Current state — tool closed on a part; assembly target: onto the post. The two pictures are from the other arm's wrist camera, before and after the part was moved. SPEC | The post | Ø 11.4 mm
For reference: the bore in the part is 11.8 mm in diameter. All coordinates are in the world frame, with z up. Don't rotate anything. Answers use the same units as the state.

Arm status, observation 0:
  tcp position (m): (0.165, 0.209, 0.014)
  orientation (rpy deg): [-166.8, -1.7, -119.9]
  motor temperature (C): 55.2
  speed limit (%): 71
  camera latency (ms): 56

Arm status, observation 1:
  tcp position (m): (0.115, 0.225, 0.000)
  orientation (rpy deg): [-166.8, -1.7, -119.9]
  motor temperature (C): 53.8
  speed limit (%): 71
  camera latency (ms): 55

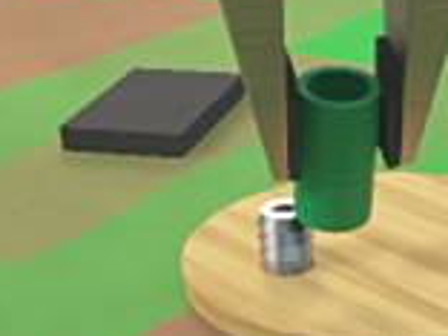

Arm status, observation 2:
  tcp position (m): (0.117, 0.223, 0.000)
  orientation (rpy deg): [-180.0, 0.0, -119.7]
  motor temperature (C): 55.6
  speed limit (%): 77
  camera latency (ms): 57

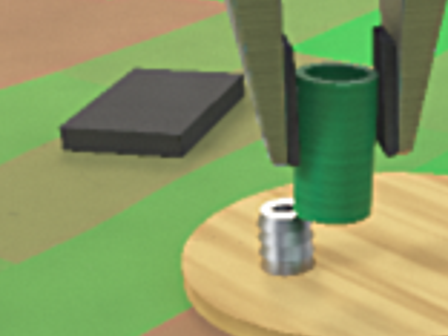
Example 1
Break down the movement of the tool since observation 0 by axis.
(-0.048, 0.014, -0.014)

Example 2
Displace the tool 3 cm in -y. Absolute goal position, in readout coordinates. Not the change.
(0.117, 0.193, 0.000)
